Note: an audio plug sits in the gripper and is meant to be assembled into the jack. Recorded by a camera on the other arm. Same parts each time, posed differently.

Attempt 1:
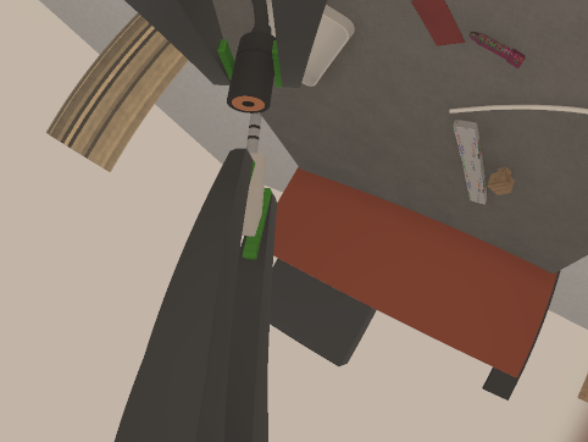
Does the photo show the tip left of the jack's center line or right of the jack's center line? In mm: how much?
2.9 mm right
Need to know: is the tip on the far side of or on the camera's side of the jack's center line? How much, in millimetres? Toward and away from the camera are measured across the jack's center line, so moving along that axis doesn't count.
6.3 mm to the far side
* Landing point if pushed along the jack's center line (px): (256, 113)

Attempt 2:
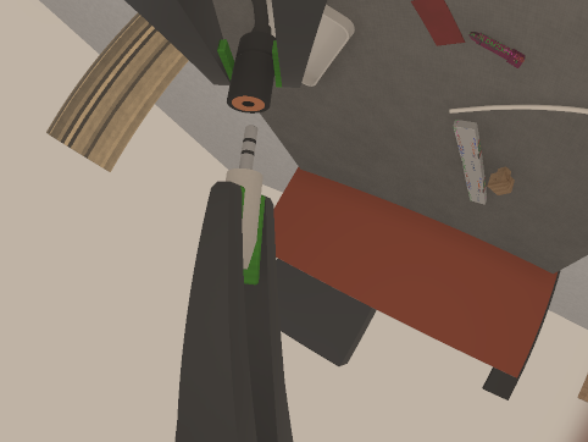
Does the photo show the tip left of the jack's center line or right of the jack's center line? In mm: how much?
2.0 mm right
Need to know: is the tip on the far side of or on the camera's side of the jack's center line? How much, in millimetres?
3.8 mm to the camera's side
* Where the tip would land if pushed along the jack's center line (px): (256, 98)

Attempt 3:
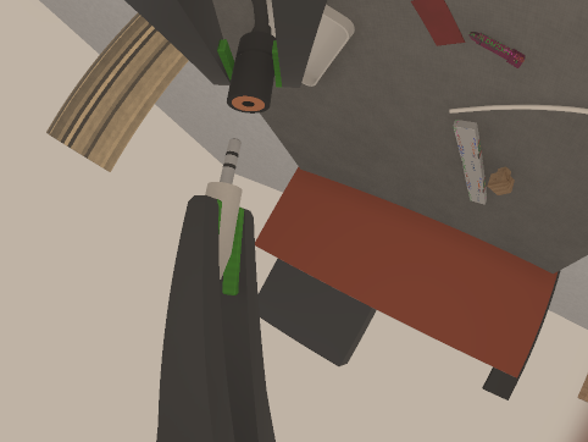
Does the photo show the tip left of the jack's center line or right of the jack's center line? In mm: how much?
1.9 mm left
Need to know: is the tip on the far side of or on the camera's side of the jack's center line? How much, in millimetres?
1.0 mm to the camera's side
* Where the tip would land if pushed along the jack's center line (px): (241, 101)

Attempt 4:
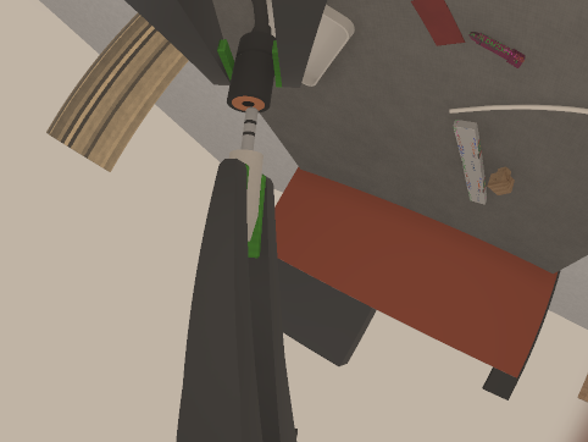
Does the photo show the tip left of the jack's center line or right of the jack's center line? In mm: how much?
1.4 mm right
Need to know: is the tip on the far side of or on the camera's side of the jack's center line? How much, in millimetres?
0.8 mm to the camera's side
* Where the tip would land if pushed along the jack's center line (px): (253, 103)

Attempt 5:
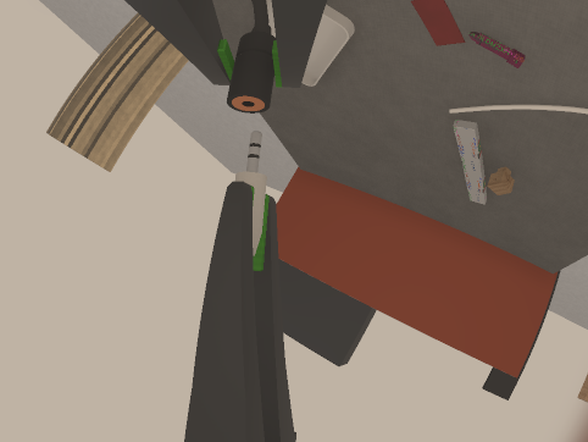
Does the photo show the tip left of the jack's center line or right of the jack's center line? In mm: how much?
3.8 mm right
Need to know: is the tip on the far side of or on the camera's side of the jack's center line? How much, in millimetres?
7.4 mm to the far side
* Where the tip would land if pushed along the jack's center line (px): (259, 115)

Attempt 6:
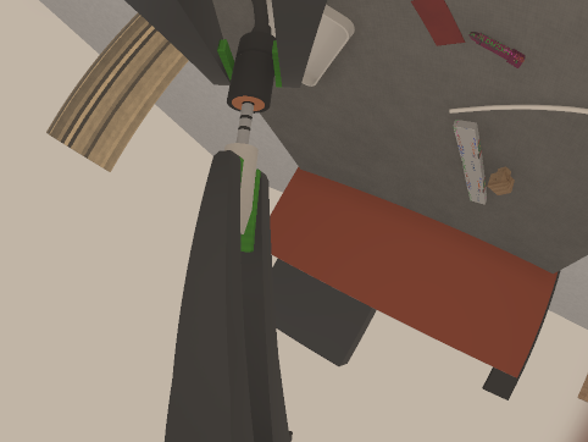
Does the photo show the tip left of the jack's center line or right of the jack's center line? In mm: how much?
0.0 mm
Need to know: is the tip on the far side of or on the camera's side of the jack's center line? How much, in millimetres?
0.0 mm
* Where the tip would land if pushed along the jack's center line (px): (248, 103)

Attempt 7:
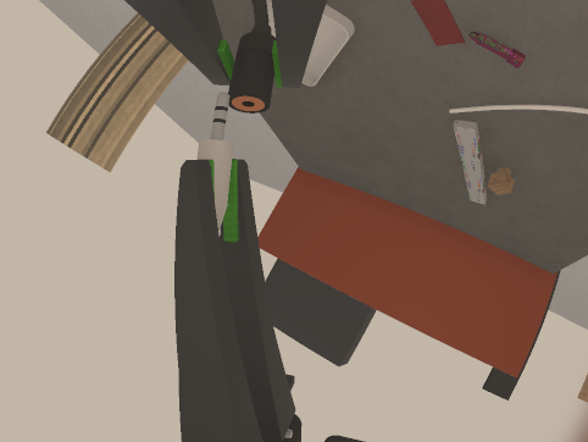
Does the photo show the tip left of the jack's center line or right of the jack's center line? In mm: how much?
7.3 mm left
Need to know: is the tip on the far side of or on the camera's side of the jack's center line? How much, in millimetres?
5.1 mm to the camera's side
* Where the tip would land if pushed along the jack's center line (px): (224, 92)

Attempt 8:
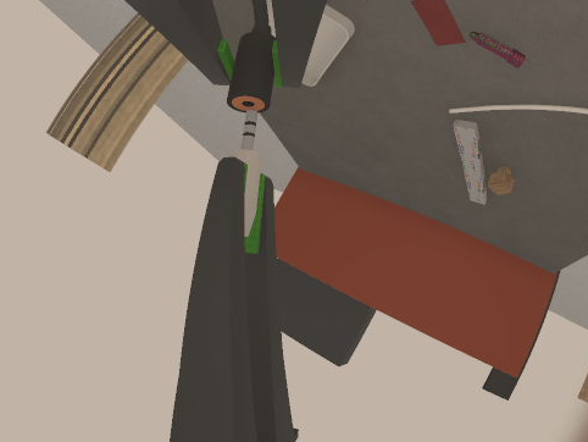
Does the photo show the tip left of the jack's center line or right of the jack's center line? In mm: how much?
1.6 mm right
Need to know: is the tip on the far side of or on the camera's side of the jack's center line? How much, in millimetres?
3.4 mm to the far side
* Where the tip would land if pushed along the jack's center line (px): (252, 109)
